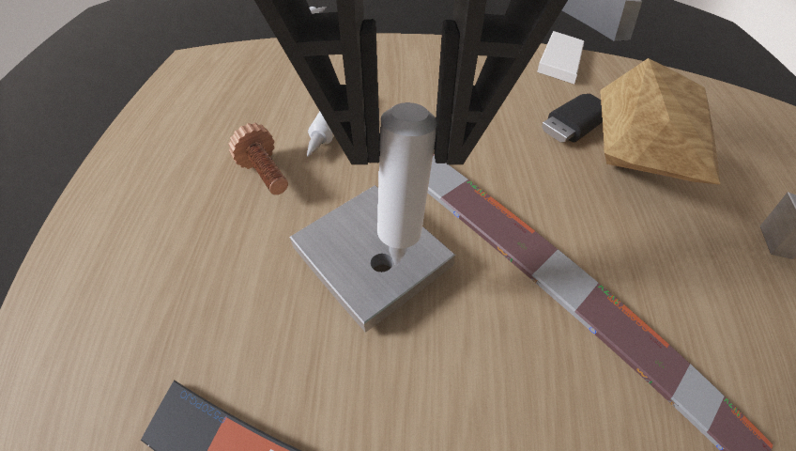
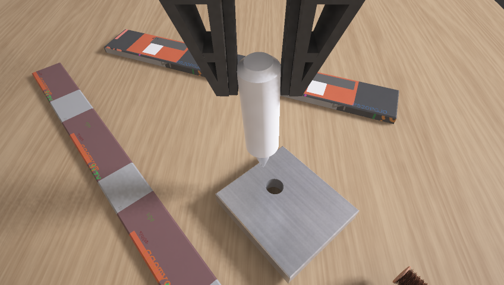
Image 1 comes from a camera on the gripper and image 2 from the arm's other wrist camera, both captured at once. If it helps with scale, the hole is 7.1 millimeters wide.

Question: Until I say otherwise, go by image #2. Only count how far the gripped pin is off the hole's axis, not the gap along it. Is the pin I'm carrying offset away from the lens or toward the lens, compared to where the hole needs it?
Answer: It's offset away from the lens.
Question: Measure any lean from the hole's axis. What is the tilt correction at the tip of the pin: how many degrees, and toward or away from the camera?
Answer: 3° toward the camera
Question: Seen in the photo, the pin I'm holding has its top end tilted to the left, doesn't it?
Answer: Yes
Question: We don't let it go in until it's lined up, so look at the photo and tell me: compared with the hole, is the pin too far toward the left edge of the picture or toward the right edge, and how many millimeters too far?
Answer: Toward the left edge, 5.1 mm
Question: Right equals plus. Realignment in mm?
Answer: 5.1 mm
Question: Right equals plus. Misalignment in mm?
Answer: -5.1 mm
